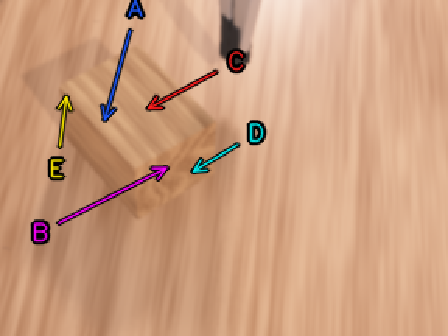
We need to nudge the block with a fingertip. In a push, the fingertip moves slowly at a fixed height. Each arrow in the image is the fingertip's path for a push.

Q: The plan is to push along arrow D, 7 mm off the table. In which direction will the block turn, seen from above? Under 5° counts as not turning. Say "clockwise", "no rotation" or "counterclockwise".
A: clockwise
